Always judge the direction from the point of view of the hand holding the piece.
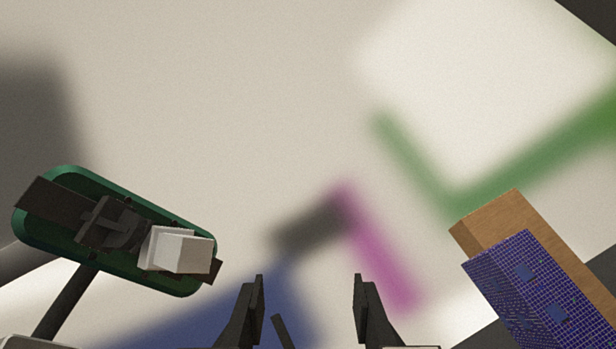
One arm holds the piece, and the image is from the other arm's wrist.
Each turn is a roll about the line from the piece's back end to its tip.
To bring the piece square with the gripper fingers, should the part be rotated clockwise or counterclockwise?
Counterclockwise
